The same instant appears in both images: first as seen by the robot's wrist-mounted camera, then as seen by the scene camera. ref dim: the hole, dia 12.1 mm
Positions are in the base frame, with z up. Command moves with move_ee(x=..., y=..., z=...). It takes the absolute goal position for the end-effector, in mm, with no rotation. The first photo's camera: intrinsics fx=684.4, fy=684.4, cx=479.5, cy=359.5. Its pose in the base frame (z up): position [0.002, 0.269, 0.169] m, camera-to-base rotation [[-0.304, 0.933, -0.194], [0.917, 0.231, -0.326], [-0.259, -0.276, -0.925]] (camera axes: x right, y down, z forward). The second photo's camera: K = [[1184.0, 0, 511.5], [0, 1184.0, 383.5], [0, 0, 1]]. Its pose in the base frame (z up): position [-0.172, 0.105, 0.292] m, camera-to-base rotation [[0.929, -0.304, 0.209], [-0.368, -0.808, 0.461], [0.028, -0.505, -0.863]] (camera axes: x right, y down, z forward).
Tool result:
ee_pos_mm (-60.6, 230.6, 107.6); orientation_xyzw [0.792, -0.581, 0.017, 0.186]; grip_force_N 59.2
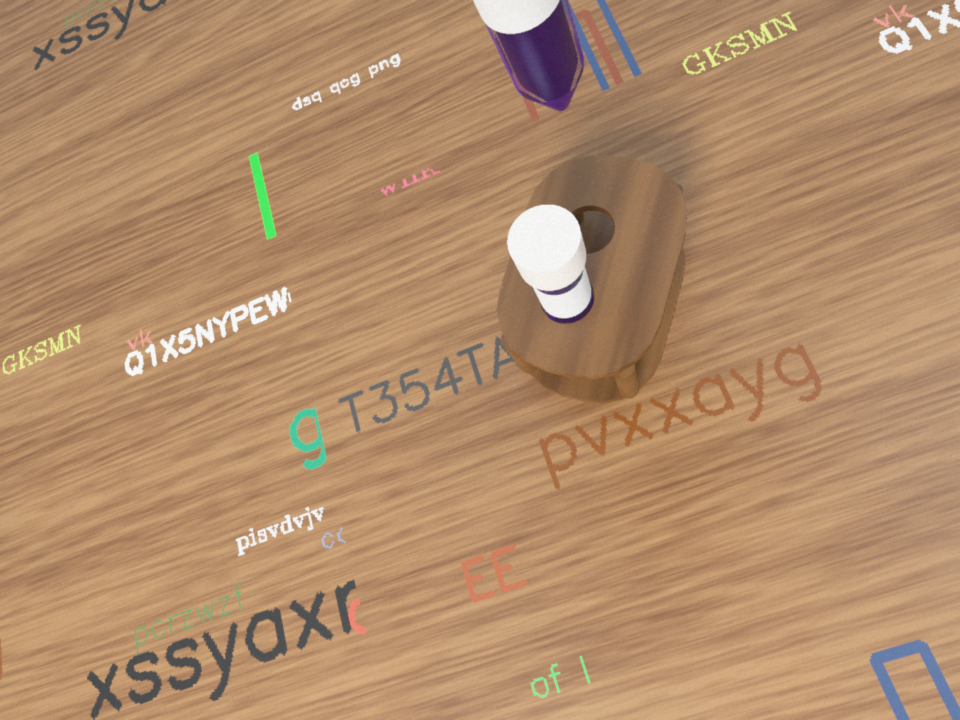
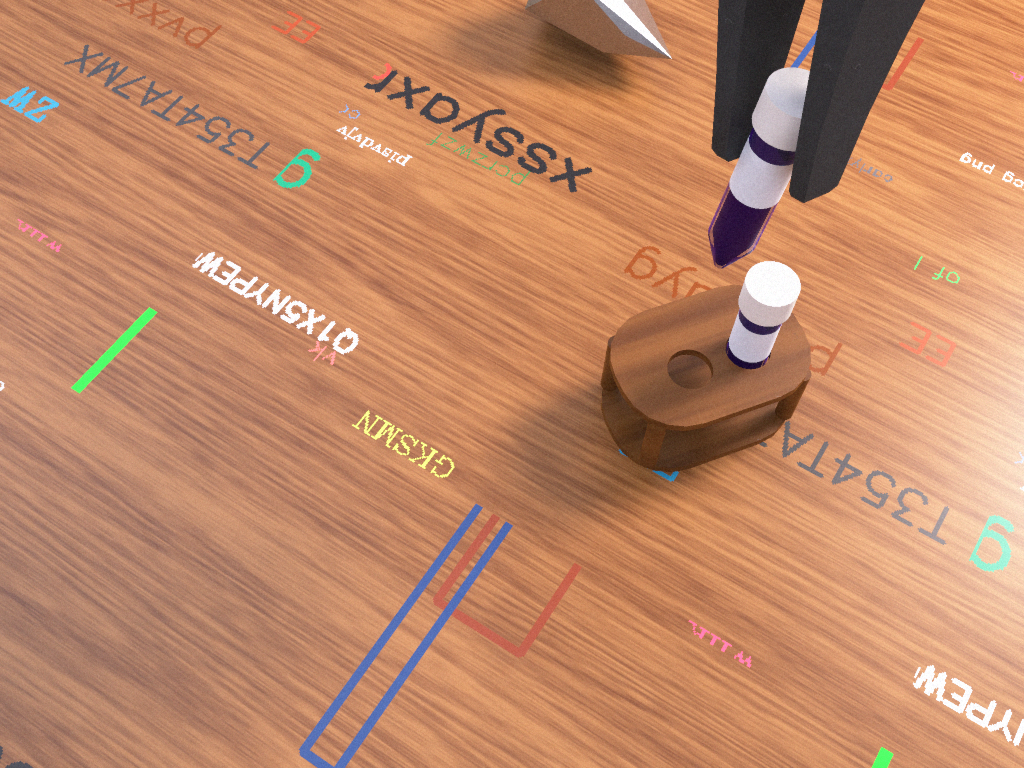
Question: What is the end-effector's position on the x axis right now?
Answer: -60.6

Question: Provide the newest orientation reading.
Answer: [0.792, -0.581, 0.017, 0.186]
